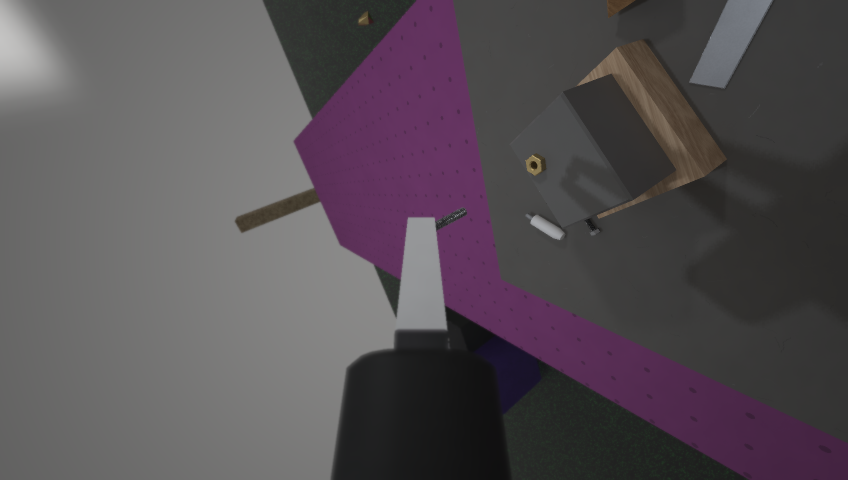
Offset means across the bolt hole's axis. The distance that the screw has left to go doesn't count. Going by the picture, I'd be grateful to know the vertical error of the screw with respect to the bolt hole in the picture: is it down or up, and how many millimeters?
Down, 5.8 mm
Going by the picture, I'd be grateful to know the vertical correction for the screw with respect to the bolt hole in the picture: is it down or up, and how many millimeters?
Up, 5.8 mm
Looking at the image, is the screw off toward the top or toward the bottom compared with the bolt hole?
It's off toward the bottom of the image.
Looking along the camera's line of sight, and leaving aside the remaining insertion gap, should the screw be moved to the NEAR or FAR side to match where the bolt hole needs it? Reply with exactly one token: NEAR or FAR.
FAR
